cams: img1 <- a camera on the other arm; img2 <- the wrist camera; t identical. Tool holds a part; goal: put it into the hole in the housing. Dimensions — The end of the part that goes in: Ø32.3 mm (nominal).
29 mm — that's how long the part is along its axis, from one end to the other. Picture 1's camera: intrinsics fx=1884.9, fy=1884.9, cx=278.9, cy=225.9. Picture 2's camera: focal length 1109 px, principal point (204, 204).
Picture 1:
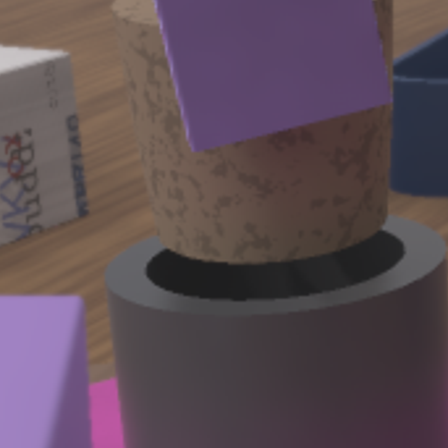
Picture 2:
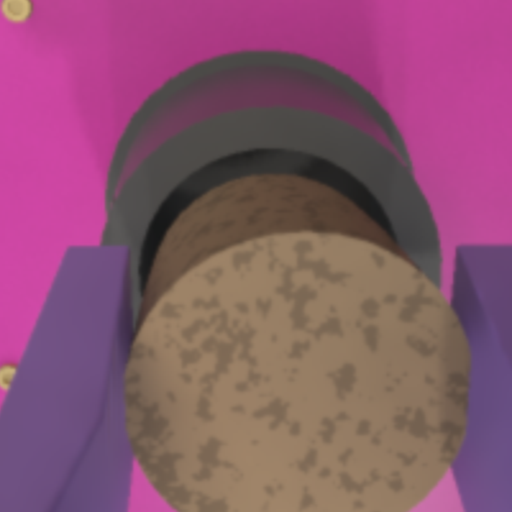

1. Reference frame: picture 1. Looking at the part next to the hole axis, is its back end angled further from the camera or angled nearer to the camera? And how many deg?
nearer, 3 deg
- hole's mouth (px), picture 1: (275, 257)
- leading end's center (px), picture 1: (272, 222)
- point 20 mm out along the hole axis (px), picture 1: (261, 104)
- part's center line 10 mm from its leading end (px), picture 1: (265, 146)
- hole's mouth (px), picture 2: (269, 275)
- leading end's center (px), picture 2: (270, 288)
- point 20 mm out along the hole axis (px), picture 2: (278, 339)
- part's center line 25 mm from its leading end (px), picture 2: (294, 378)
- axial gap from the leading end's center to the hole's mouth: 4.7 mm
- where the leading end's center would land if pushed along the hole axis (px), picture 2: (268, 275)
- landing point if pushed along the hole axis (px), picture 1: (275, 257)
